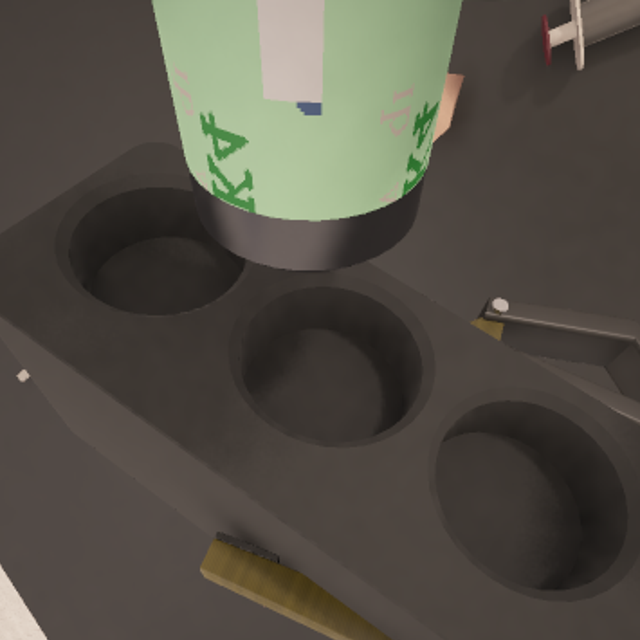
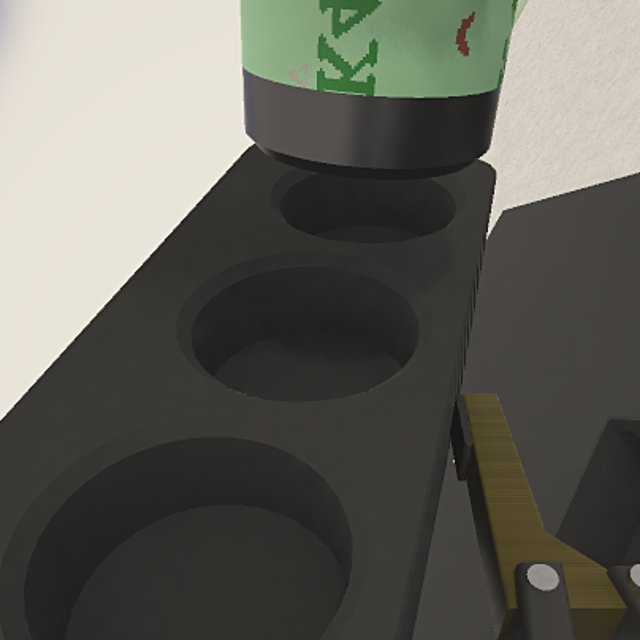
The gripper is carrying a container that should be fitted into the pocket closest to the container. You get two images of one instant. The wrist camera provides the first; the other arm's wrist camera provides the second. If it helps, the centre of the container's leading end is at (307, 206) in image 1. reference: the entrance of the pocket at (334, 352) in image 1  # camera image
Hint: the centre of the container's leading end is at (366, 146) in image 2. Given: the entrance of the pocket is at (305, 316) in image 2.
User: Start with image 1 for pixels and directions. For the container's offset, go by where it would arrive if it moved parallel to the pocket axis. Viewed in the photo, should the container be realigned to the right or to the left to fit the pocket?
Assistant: Right

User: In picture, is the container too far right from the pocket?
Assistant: No

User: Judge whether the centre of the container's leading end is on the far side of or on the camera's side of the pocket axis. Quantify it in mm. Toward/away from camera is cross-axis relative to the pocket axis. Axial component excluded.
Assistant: 11.9 mm to the far side

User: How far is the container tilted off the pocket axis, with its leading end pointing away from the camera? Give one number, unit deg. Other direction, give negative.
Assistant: -5

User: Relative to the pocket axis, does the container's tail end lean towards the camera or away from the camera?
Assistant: away

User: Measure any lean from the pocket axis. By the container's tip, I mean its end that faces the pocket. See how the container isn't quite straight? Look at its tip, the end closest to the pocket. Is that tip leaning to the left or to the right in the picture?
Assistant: Right

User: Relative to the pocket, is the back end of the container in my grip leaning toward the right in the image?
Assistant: No
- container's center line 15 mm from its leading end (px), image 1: (307, 108)
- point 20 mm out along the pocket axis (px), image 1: (351, 280)
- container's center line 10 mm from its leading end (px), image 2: (372, 70)
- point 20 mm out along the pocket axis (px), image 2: (299, 196)
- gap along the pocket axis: 22.2 mm
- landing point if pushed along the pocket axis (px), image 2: (363, 277)
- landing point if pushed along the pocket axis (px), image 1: (297, 297)
